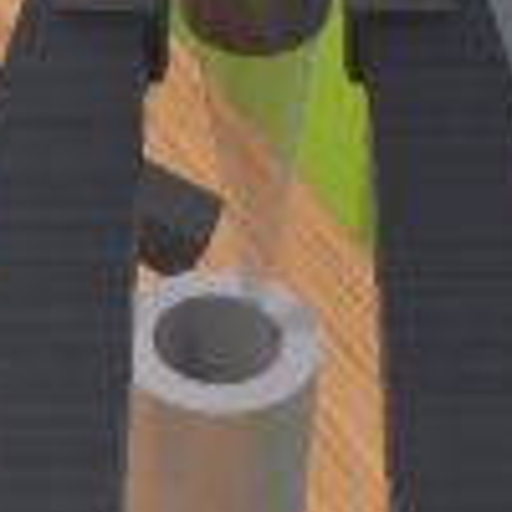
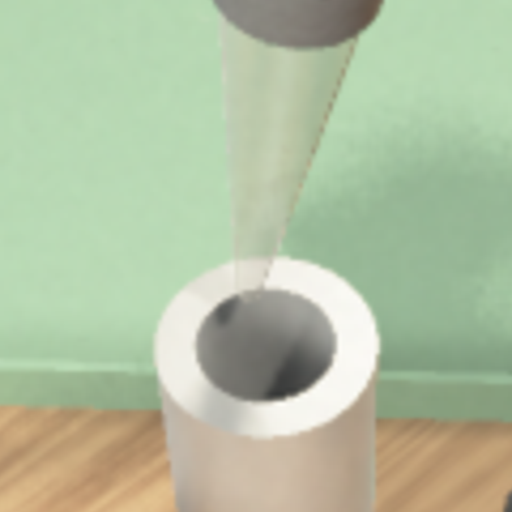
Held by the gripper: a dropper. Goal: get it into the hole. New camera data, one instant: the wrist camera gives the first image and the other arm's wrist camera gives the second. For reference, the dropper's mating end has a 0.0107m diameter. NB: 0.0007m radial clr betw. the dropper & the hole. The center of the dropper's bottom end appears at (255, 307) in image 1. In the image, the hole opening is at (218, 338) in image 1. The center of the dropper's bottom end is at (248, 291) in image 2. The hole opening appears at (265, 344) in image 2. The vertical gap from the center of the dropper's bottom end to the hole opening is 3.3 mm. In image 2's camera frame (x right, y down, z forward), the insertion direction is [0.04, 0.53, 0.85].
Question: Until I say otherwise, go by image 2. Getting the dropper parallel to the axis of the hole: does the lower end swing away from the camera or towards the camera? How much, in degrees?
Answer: towards, 2°

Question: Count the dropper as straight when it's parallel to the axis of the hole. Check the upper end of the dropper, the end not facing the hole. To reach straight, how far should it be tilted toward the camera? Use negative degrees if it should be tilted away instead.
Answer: -2°

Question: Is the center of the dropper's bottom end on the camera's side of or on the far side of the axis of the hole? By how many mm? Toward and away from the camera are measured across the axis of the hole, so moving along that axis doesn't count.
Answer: far side, 3.1 mm

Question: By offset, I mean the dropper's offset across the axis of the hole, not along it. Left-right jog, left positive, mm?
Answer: -1.2 mm

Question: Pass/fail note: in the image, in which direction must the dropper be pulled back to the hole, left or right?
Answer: Right

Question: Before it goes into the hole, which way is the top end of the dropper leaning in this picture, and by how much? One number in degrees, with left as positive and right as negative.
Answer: -8°
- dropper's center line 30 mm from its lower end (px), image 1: (255, 58)
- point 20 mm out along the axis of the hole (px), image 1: (230, 161)
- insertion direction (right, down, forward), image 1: [-0.06, 0.88, 0.48]
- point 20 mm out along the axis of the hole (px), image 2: (256, 186)
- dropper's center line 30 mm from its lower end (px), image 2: (287, 40)
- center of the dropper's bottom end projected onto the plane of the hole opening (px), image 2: (249, 316)
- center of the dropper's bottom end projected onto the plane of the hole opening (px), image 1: (253, 335)

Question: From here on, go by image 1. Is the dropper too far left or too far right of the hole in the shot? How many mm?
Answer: Right, 3.2 mm

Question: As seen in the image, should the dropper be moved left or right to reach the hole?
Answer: Left
